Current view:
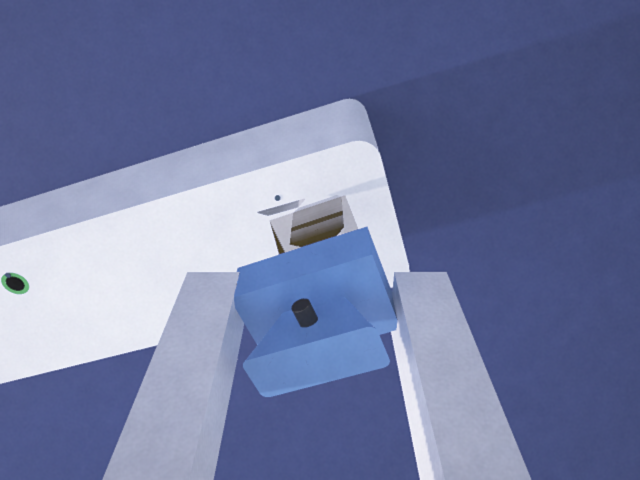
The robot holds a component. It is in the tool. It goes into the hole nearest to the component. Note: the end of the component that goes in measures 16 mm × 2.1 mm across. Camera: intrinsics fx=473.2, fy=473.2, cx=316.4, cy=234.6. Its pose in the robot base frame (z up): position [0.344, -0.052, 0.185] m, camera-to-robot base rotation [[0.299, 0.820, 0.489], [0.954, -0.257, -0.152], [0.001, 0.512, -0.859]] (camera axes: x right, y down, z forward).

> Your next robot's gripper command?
Twist the component 4° clockwise, as seen from its rear end. Shift the component 11.5 mm left and 4.8 mm farther from the camera. Then push it straight in.

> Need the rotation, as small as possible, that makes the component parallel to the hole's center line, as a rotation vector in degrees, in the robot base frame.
[-1, 0, 0]

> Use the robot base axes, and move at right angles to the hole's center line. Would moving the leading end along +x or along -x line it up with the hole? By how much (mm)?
+x, 0.1 mm

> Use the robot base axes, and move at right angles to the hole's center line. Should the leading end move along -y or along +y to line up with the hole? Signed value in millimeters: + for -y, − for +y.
12.4

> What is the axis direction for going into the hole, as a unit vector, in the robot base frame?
[0.00, 0.00, -1.00]

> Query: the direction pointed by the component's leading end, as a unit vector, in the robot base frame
[0.00, 0.01, -1.00]
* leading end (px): (318,203)
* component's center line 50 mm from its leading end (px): (316,306)
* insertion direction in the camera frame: [0.00, -0.51, 0.86]
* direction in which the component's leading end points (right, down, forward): [0.01, -0.51, 0.86]
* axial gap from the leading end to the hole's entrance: 4.2 mm
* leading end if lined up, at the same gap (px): (281,214)
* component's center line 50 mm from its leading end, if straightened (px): (318,305)
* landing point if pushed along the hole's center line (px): (318,197)
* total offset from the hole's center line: 12.4 mm
